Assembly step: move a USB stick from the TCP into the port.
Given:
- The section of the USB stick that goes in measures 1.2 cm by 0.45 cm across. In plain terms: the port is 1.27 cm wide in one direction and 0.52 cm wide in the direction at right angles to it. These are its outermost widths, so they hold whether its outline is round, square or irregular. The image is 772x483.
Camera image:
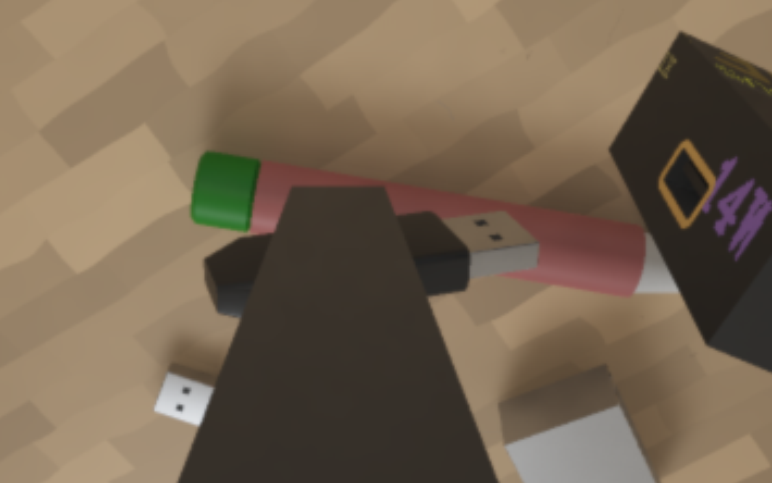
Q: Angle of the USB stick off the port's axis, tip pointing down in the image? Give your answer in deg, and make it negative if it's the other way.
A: -28
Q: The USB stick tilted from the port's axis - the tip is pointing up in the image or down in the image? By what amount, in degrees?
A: 28 degrees up
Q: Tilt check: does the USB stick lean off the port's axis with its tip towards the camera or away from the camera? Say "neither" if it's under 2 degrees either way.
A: away
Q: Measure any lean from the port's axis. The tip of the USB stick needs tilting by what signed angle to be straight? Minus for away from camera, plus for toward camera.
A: +14°
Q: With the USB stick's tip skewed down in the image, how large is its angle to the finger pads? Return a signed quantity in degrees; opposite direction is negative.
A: 0
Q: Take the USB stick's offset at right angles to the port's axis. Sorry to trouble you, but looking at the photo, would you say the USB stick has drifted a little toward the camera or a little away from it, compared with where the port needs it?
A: away
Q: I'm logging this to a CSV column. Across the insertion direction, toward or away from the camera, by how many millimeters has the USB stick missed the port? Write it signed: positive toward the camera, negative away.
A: -28.9
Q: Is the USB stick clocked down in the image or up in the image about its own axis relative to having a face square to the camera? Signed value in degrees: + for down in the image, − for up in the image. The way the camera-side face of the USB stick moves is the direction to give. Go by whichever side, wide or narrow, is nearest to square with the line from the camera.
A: 29
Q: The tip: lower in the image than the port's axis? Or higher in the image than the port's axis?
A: lower
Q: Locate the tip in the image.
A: (520, 238)
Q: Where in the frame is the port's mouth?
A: (685, 182)
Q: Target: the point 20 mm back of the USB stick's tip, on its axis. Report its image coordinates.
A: (400, 256)
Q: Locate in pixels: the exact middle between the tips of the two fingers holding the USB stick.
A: (338, 247)
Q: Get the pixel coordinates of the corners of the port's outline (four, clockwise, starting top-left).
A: (683, 146), (711, 186), (687, 221), (662, 179)
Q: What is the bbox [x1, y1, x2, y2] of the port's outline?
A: [662, 146, 711, 221]
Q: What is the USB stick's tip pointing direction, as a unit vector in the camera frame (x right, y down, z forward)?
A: [0.95, -0.13, 0.28]
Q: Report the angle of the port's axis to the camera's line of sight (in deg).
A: 66
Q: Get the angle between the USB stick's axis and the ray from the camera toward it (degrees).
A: 64
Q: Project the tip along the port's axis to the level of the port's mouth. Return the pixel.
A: (563, 256)
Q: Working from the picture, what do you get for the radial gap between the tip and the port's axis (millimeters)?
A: 33.0
